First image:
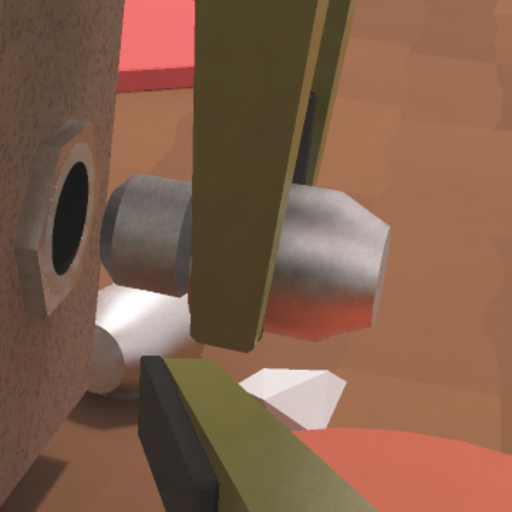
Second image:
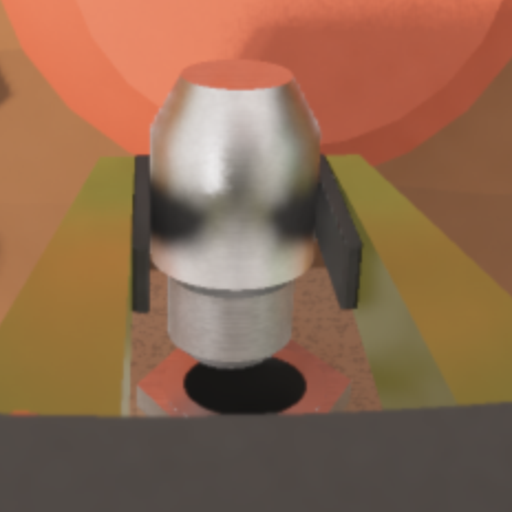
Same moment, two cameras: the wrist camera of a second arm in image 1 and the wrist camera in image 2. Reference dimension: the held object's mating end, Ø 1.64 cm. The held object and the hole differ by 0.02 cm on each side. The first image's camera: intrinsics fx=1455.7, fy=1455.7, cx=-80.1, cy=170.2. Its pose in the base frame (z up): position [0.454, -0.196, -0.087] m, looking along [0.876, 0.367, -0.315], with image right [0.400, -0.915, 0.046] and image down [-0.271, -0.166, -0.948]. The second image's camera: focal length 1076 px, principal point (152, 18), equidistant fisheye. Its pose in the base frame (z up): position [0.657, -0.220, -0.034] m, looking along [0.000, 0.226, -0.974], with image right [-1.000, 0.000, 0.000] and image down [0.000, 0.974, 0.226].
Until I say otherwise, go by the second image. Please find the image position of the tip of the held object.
(229, 345)
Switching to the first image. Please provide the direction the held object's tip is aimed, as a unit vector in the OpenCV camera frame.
[-0.92, -0.17, 0.37]
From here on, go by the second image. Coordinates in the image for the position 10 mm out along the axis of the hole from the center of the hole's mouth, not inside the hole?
(247, 320)
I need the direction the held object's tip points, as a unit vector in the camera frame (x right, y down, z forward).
[0.00, 0.97, 0.23]
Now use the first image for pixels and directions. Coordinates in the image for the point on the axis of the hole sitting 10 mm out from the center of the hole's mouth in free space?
(137, 231)
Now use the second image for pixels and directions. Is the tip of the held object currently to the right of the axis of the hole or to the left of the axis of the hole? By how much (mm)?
left, 2.3 mm
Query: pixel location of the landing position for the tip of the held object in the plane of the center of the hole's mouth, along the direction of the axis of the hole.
(228, 380)
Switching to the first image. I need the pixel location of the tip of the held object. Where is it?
(111, 226)
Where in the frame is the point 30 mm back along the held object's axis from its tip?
(322, 265)
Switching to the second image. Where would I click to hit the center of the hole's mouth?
(245, 383)
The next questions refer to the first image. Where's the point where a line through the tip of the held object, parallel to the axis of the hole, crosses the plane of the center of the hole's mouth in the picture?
(74, 219)
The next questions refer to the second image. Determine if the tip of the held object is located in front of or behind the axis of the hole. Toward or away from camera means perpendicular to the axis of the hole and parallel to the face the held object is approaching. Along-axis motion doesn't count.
behind
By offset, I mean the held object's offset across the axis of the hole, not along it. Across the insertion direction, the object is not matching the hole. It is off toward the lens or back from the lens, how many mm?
Back from the lens, 0.7 mm.
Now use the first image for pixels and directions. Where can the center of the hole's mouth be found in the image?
(70, 218)
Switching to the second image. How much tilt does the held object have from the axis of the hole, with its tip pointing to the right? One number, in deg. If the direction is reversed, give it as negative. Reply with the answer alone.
0
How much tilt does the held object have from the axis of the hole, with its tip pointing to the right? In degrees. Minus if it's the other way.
0
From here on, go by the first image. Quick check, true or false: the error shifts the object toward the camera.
False
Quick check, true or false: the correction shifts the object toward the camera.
True
